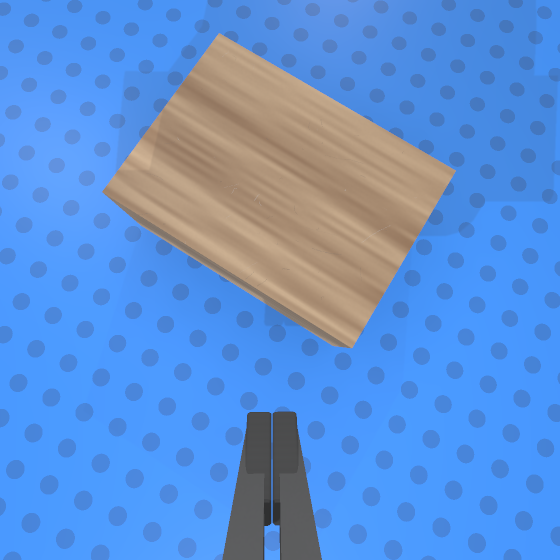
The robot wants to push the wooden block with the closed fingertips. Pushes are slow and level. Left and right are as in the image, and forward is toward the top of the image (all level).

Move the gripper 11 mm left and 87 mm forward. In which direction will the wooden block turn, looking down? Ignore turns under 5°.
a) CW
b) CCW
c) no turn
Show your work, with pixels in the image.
The push goes from (271, 424) to (237, 140).
In the image, it goes mostly up.
The center of mass is at (280, 201). Projected to the push's height, it's at (281, 190).
The push's line passes left of the center of mass.
Pushing up, left of the center of mass, turns it clockwise.
Answer: a
